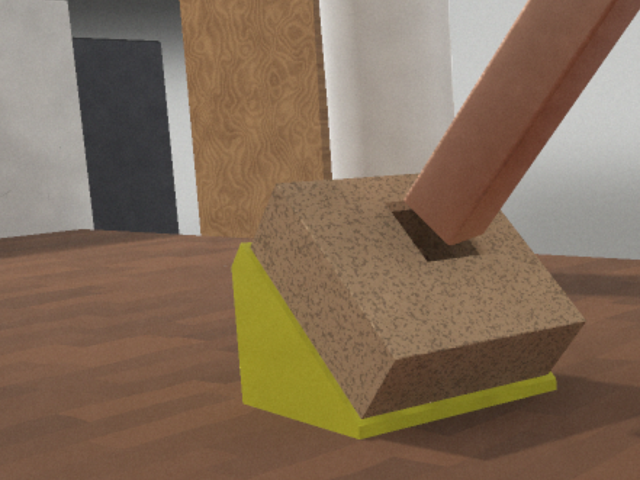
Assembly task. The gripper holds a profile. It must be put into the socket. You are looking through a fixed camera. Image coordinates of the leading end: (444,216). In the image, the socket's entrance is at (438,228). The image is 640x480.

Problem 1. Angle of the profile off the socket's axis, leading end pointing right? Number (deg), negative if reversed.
-4

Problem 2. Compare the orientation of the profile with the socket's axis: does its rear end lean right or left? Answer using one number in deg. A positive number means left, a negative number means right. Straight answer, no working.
-4

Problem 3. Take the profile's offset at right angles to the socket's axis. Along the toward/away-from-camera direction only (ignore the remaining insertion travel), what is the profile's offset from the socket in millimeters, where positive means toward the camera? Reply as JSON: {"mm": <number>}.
{"mm": 5.0}

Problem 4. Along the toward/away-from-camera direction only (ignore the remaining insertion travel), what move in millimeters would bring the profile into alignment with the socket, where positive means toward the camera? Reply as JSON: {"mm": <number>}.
{"mm": -5.0}

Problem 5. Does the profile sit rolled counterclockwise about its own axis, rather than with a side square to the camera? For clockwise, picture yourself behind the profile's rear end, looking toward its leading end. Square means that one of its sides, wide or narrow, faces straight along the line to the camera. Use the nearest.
No

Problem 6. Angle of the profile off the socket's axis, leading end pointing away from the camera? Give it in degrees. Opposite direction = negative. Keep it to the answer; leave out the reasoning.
-5

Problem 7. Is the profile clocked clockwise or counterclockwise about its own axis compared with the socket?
Counterclockwise
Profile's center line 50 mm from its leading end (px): (536,77)
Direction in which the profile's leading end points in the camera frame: [-0.50, 0.62, 0.60]
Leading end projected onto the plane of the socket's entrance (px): (433,236)
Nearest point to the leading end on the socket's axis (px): (449,208)
